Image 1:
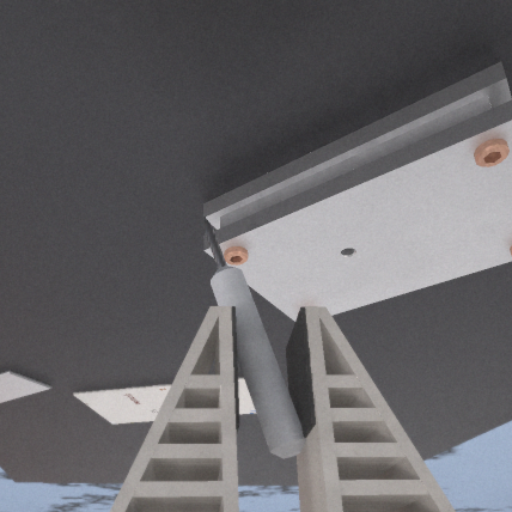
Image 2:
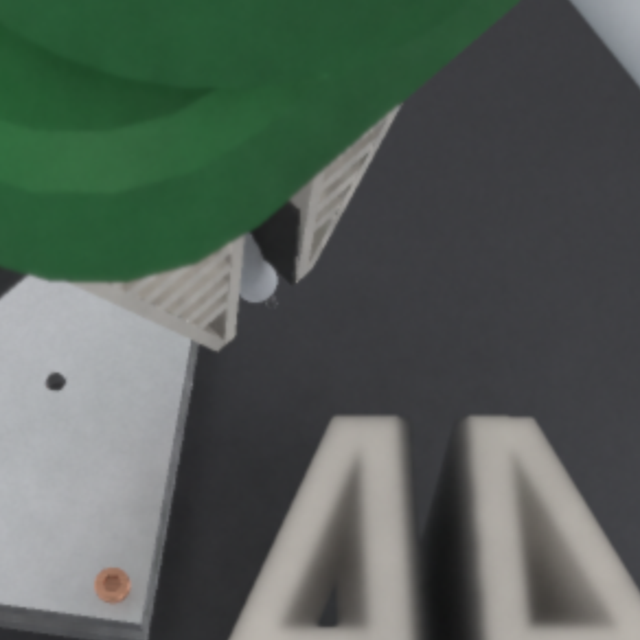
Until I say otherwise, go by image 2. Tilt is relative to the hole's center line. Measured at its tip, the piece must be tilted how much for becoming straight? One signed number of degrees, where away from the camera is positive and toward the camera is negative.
-10°
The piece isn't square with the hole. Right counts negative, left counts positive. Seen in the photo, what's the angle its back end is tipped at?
14°
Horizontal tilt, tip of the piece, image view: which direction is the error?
Right
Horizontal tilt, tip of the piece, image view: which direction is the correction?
Left
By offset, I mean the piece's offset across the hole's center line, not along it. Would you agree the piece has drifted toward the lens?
No
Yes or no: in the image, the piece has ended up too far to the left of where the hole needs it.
No
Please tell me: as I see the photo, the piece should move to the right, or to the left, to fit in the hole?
To the left
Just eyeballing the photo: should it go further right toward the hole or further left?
It should go further left.
